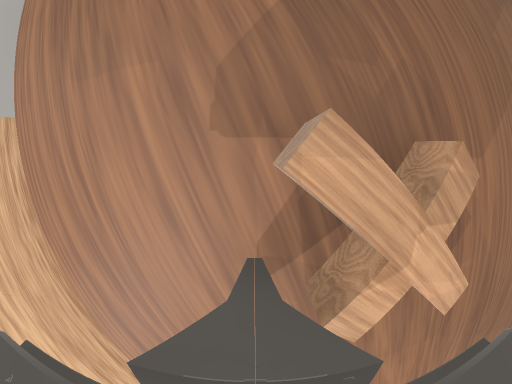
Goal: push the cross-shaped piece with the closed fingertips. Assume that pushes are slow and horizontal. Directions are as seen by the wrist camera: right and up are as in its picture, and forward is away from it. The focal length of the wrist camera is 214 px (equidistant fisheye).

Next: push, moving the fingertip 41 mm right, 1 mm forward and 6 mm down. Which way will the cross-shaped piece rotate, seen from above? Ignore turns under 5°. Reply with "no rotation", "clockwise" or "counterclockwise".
counterclockwise
